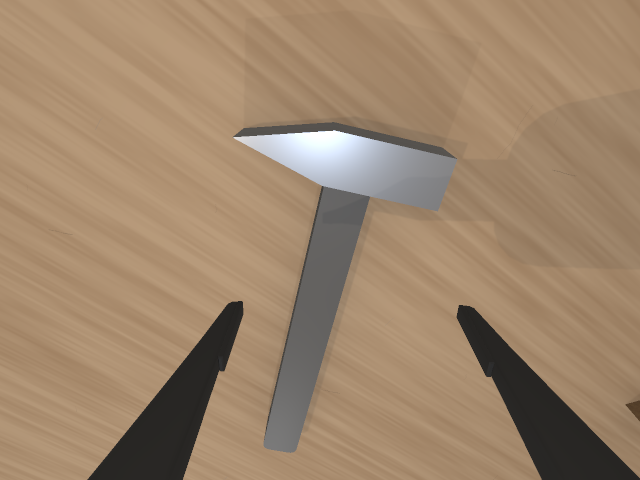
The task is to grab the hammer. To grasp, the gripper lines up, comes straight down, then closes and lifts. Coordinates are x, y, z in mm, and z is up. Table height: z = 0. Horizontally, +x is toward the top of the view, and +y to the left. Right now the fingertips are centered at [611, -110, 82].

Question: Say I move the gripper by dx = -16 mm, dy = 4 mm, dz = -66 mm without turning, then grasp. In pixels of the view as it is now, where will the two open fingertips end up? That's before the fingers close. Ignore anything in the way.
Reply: [266, 253] and [401, 256]

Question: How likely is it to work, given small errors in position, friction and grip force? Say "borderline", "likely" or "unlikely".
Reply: borderline
